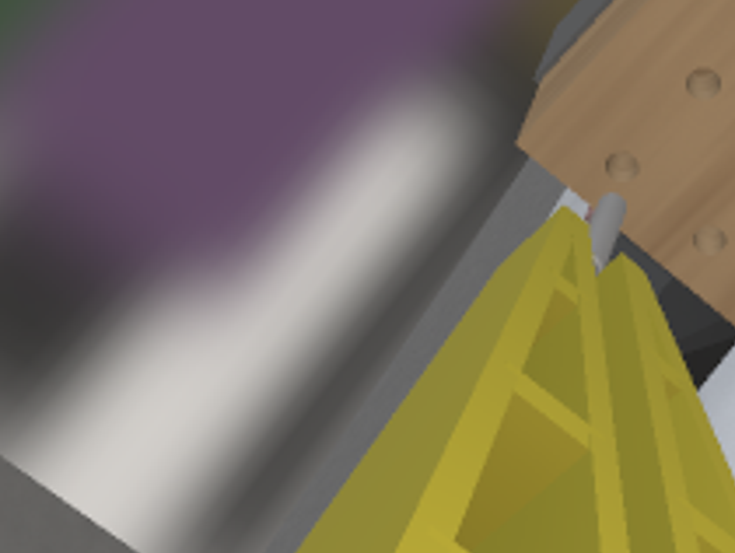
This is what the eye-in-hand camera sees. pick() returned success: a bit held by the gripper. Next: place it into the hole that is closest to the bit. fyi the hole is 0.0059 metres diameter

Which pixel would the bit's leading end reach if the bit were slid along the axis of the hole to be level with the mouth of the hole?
[618, 171]
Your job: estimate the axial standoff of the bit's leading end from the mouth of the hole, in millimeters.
14.7
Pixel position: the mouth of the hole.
[622, 167]
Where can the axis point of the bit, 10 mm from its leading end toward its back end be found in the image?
[602, 230]
